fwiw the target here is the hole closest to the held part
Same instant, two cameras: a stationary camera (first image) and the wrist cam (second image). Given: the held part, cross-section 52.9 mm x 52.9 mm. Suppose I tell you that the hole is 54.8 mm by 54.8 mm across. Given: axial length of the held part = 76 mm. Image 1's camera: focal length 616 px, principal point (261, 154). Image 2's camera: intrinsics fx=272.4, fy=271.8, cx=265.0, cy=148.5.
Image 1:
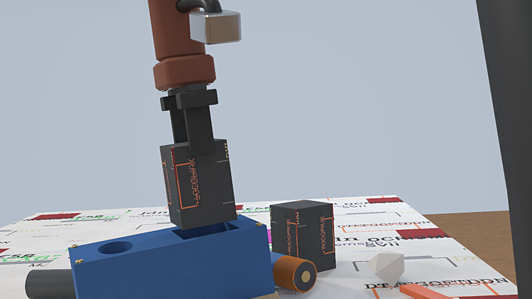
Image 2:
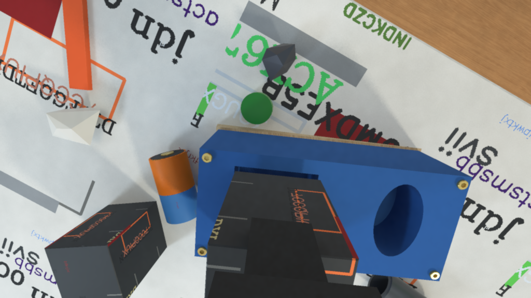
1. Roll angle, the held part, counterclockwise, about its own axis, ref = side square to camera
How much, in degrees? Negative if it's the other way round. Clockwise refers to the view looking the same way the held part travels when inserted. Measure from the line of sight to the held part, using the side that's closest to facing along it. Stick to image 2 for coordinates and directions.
-7
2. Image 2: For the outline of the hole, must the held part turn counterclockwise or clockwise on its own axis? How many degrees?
0°
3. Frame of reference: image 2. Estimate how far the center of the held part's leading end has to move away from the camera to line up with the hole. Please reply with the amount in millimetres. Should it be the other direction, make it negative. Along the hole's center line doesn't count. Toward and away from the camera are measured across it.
1
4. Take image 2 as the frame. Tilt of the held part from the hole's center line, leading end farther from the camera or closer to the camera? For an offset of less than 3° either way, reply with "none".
none
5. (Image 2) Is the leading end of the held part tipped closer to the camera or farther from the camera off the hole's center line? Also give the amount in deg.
0°
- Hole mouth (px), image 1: (204, 229)
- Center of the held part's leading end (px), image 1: (203, 220)
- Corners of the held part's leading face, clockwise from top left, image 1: (170, 222), (221, 212), (237, 219), (182, 230)
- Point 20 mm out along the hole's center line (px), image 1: (201, 209)
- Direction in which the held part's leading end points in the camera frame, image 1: [0.13, 0.99, 0.09]
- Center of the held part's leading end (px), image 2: (273, 213)
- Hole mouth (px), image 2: (272, 208)
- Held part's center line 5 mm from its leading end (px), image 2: (273, 217)
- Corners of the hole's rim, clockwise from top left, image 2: (234, 165), (318, 174), (306, 248), (228, 240)
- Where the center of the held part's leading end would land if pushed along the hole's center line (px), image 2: (272, 207)
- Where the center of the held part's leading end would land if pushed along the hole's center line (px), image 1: (204, 229)
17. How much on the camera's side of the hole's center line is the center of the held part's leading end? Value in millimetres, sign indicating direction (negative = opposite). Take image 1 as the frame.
1
